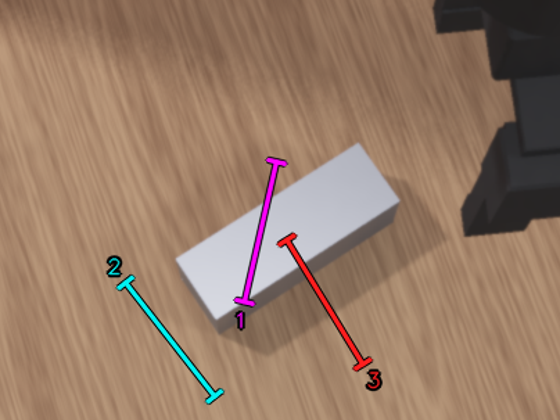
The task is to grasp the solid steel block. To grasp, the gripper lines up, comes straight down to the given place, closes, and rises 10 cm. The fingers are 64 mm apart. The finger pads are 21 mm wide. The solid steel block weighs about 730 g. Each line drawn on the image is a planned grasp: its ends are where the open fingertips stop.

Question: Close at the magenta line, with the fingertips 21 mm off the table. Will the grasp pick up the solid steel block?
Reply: No
